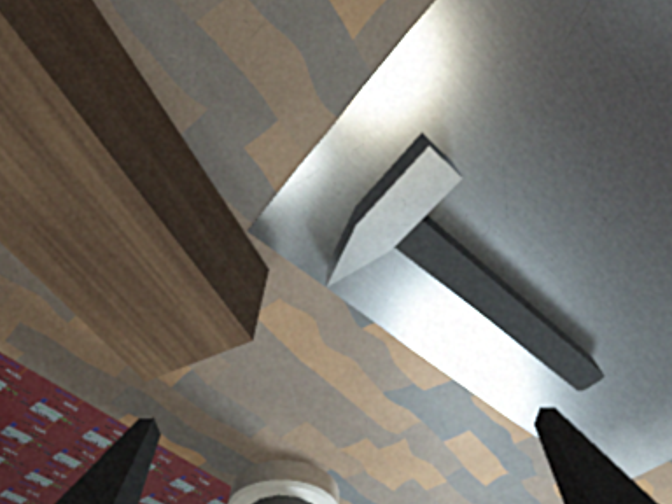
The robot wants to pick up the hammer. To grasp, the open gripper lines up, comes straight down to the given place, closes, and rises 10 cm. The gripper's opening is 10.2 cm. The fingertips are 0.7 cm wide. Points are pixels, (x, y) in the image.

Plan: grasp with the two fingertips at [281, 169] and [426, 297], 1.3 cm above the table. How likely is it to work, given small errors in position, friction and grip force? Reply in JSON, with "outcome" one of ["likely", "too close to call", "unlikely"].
{"outcome": "likely"}
